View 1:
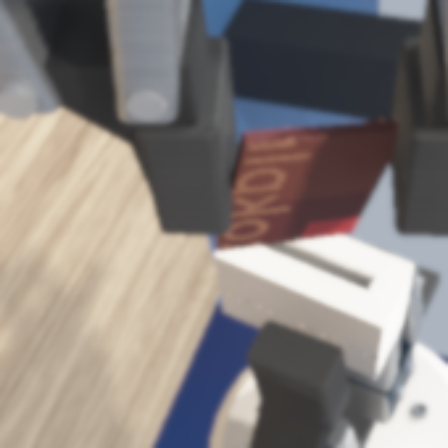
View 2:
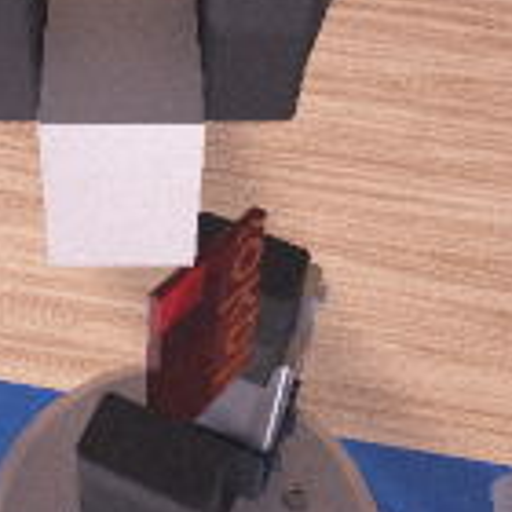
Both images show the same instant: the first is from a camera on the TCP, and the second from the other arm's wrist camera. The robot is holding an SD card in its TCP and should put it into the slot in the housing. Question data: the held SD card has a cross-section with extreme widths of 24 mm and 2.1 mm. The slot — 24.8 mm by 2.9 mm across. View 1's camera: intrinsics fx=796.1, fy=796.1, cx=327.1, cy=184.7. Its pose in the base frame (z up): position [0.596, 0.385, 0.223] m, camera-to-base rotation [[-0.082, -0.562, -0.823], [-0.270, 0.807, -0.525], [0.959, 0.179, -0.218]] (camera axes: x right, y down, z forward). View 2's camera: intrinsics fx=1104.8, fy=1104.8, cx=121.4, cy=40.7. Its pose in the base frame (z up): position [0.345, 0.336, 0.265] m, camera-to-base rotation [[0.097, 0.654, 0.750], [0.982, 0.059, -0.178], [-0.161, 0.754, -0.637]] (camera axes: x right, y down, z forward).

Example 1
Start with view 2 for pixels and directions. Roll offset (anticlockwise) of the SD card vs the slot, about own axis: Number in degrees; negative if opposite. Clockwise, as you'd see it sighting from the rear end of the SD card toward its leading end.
+41
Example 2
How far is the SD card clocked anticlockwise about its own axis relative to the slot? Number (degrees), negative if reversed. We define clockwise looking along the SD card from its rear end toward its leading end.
+41
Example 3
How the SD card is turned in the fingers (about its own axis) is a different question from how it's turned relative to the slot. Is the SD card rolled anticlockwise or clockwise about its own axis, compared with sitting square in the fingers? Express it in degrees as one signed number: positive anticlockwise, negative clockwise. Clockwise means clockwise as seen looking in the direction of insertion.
+15
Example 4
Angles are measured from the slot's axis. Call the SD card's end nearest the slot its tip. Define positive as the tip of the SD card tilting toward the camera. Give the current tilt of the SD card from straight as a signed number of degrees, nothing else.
-14
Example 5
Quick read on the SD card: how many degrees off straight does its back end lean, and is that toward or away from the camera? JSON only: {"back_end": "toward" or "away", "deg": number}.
{"back_end": "toward", "deg": 14}
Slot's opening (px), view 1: [313, 259]
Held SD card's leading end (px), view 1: [284, 238]
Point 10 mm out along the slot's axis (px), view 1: [314, 232]
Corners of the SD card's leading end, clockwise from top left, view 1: [214, 241], [348, 224], [351, 234], [216, 252]
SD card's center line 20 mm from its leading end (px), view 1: [309, 176]
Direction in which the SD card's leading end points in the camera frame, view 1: [-0.23, 0.52, 0.82]
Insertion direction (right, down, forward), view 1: [-0.02, 0.61, 0.79]
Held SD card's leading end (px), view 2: [210, 249]
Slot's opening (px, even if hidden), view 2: [121, 133]
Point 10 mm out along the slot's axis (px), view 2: [121, 183]
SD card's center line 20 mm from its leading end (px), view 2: [203, 351]
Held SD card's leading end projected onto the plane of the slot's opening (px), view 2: [221, 135]
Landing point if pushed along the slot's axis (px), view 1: [287, 308]
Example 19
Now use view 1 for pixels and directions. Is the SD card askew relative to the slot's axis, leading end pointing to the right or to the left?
Left
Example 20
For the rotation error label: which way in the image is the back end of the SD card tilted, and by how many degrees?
Right, 12°
